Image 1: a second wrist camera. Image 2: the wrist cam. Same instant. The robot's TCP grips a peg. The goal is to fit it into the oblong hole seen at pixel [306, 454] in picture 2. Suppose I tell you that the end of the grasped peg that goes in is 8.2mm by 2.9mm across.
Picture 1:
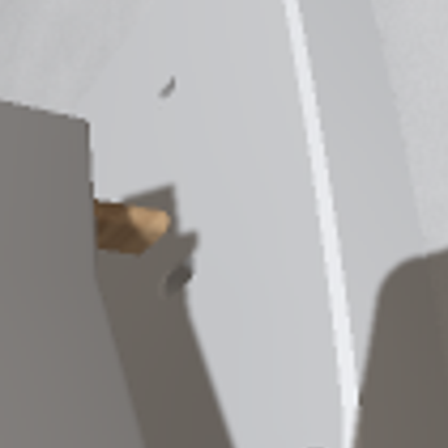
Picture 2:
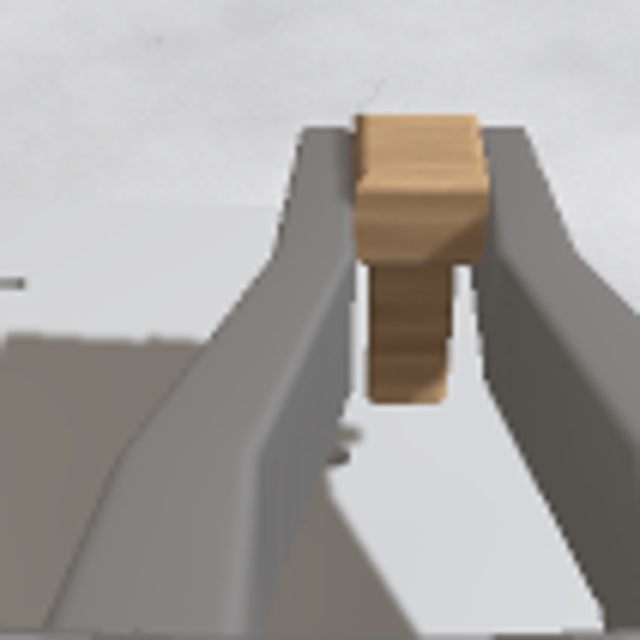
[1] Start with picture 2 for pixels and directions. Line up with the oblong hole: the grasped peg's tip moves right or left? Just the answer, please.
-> Left

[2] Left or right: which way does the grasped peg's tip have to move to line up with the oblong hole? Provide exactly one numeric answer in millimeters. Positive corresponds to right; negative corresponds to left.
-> -10.0

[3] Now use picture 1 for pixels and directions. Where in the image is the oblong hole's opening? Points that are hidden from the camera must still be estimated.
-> (176, 277)

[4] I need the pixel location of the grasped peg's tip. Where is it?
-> (153, 233)

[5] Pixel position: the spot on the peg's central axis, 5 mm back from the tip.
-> (113, 227)

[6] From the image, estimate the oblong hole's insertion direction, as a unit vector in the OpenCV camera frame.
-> [0.94, 0.22, 0.26]

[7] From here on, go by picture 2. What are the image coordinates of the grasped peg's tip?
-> (405, 396)

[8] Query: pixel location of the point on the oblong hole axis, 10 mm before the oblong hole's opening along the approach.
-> (305, 383)

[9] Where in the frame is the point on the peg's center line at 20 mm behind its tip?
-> (414, 241)

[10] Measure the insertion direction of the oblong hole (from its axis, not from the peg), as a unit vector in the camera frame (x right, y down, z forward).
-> [0.00, 0.91, 0.41]

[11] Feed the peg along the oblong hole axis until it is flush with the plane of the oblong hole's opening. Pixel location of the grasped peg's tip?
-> (403, 455)

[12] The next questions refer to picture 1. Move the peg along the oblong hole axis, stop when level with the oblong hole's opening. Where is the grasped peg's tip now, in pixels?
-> (217, 245)

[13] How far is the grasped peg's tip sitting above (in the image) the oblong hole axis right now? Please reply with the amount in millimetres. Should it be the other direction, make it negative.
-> 4.6

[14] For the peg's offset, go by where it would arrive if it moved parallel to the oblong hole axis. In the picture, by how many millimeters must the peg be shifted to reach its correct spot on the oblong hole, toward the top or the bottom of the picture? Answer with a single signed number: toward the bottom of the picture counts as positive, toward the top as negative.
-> +4.6 mm
